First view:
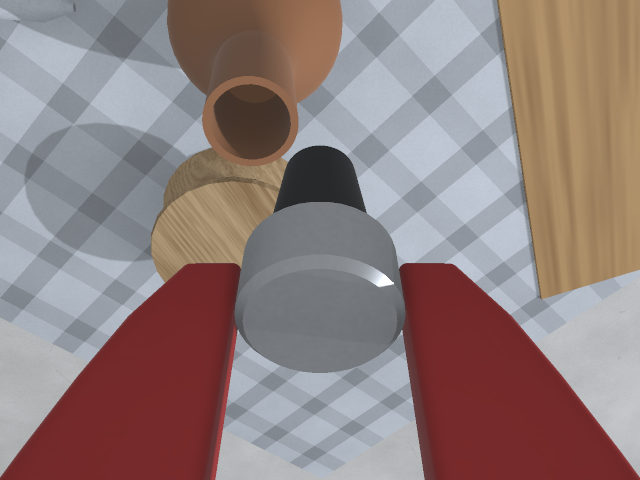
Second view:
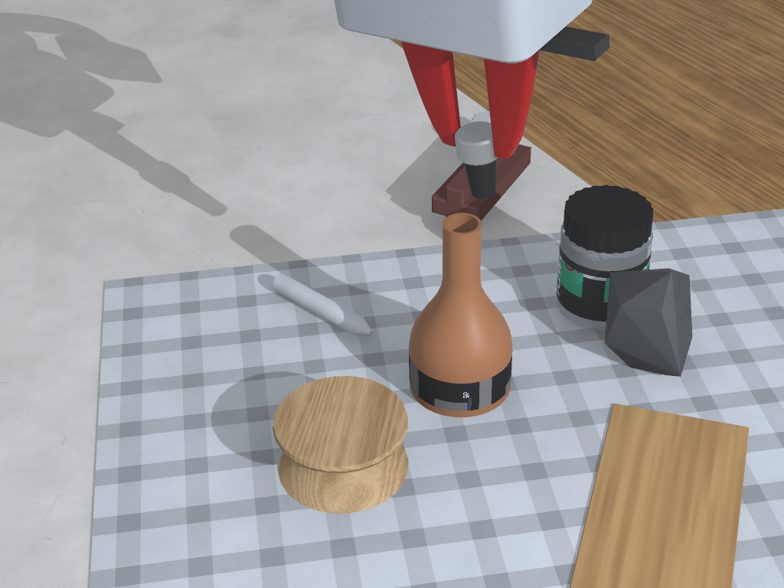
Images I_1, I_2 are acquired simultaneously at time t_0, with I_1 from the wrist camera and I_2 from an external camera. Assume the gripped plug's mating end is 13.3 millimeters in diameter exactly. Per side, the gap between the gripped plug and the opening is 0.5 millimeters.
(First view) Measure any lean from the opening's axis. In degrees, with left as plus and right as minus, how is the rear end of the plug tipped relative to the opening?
+5°

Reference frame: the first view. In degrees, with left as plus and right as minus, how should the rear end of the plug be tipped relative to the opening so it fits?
-5°

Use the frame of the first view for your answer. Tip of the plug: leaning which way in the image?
Right

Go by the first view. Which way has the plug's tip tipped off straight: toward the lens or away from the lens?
Toward the lens, by 4°.

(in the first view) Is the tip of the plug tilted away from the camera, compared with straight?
No

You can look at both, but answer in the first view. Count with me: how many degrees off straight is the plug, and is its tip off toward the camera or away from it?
4 degrees, toward the camera.

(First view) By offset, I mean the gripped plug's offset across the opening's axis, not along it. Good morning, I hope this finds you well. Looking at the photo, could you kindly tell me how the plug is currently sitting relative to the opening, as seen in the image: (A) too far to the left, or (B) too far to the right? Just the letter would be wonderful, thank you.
B

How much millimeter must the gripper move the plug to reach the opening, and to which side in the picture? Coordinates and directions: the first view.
10.7 mm to the left
